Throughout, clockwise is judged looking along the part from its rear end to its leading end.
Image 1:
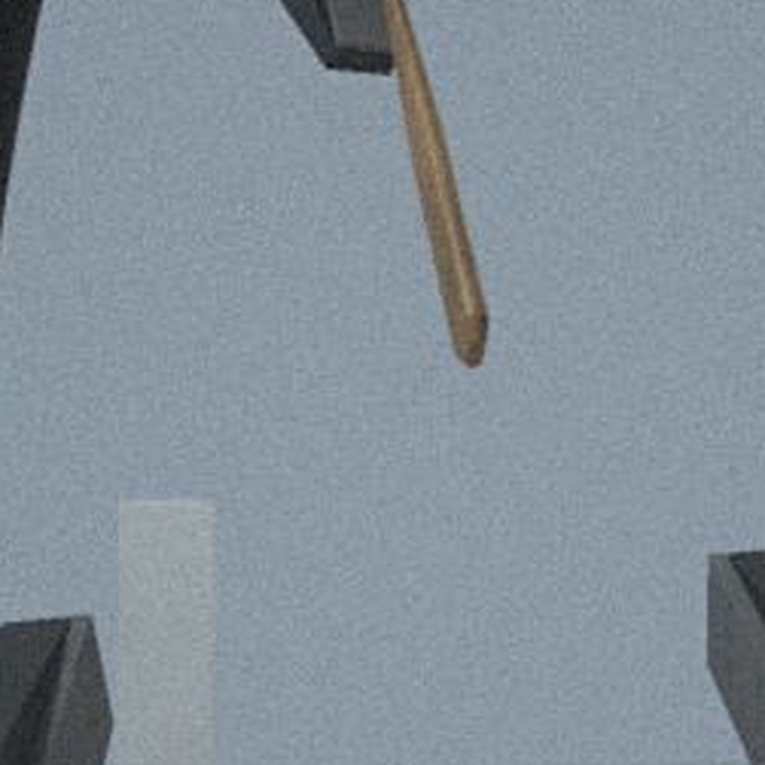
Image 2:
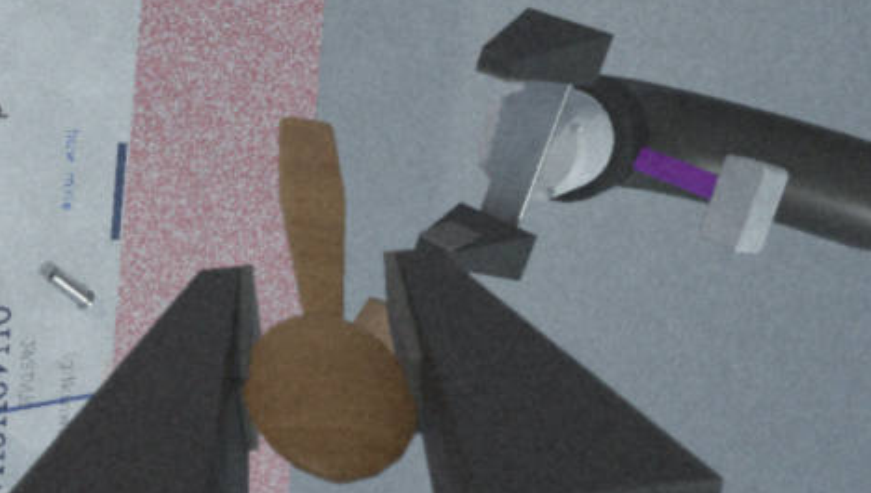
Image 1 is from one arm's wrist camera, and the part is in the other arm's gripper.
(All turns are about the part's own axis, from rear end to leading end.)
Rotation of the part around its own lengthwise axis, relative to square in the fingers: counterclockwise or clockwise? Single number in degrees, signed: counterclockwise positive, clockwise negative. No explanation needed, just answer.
-14
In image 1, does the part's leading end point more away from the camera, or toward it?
Toward
